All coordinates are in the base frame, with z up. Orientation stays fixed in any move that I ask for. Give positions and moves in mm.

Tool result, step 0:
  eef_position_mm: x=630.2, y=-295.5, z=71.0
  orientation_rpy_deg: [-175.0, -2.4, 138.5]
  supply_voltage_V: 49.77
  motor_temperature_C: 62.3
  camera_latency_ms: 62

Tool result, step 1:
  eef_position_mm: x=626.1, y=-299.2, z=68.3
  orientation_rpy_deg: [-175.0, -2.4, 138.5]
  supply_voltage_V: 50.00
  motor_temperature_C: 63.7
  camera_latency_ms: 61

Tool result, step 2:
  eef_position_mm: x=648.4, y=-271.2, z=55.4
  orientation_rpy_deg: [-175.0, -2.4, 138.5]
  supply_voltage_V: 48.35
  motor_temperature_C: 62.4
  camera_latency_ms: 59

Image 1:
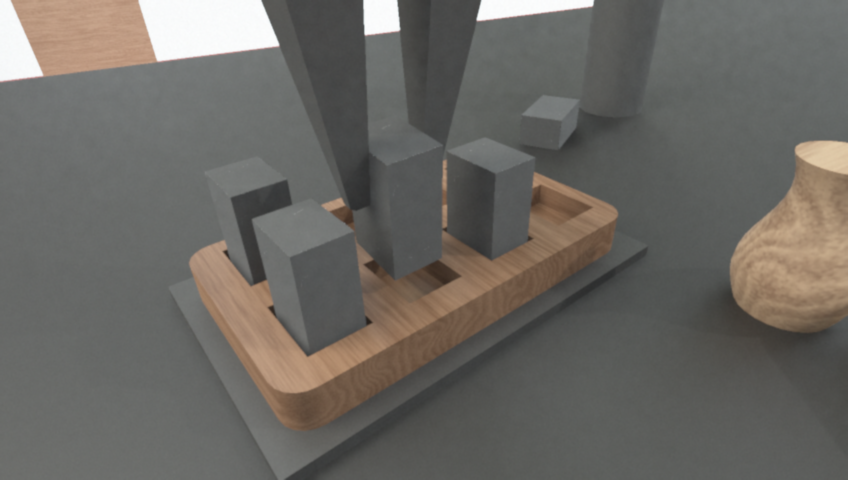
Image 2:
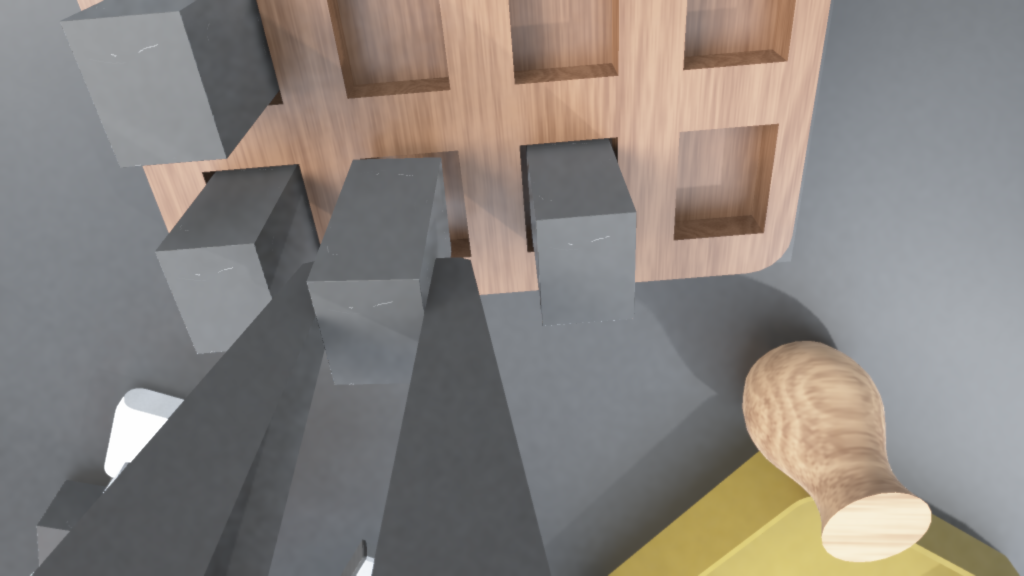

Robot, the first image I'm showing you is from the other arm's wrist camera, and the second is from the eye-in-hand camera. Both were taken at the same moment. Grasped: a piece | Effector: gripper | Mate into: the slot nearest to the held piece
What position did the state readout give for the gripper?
x=648.4, y=-271.2, z=55.4

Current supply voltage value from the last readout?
48.35 V

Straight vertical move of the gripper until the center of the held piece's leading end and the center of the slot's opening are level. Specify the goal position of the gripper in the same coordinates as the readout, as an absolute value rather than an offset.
x=648.4, y=-271.2, z=47.7
